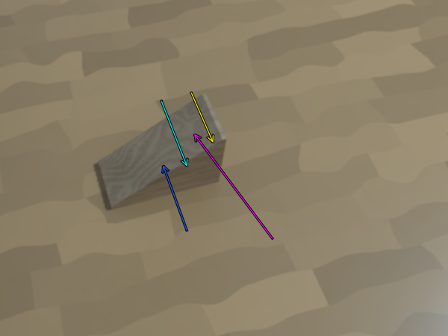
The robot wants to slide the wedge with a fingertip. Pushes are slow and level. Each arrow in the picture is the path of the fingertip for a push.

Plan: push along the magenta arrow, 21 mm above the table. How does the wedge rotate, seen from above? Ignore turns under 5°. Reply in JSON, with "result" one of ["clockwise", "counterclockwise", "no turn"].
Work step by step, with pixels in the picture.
The push goes from [272, 238] to [194, 134].
In the picture, it goes mostly up.
The center of mass is at [173, 154]. Projected to the push's height, it's at [174, 146].
The push's line passes right of the center of mass.
Pushing up, right of the center of mass, turns it counterclockwise.
Answer: {"result": "counterclockwise"}
